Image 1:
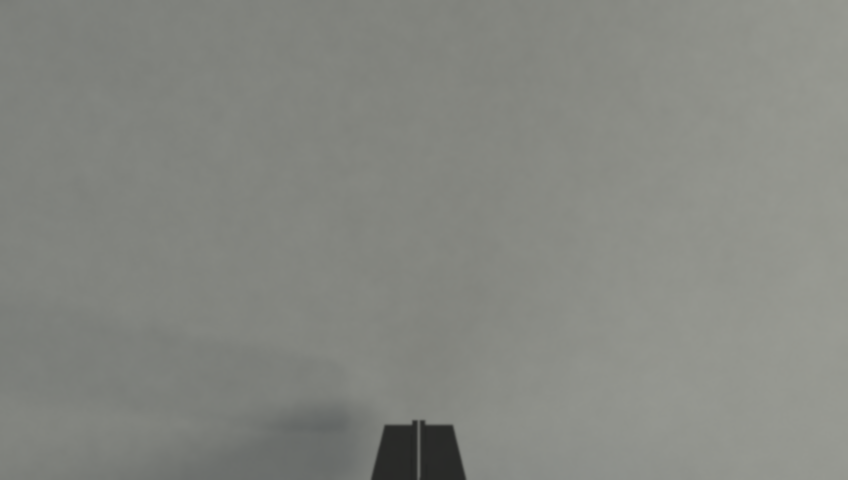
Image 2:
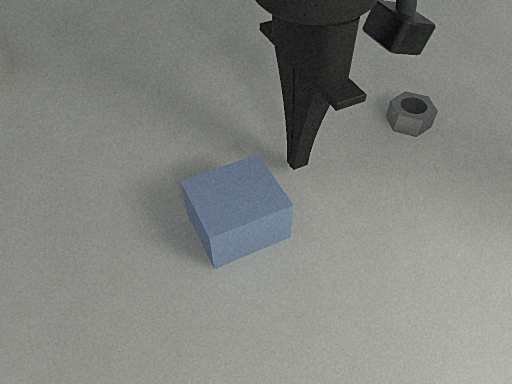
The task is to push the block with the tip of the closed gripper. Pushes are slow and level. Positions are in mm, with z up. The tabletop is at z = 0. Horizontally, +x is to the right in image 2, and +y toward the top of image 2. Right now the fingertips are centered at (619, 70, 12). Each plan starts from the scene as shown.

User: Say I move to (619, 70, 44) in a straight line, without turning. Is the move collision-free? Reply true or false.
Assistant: true

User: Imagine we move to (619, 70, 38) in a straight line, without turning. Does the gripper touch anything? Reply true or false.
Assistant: false

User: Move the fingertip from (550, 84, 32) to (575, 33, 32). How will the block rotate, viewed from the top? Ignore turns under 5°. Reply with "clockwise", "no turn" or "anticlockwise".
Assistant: clockwise

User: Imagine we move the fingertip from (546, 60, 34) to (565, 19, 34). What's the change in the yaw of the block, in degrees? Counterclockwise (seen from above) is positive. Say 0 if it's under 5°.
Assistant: 0

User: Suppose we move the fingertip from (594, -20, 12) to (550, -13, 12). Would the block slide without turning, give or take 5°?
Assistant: No

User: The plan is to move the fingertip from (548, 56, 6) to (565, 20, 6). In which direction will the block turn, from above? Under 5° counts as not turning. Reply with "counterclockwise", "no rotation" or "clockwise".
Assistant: no rotation

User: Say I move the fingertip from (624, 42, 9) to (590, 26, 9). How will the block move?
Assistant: It slides along with almost no turn.

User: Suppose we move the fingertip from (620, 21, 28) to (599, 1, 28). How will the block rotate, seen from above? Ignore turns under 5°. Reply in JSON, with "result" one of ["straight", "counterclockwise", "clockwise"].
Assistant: {"result": "clockwise"}

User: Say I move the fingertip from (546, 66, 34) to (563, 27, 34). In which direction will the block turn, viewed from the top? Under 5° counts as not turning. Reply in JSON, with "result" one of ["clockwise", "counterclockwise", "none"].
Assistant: {"result": "none"}

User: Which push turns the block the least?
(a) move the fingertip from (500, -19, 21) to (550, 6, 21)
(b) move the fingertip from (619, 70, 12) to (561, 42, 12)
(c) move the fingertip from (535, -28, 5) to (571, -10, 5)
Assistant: (a)

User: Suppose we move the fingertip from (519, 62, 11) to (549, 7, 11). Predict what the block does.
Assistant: It slides, and turns counterclockwise by about 30° (seen from above).
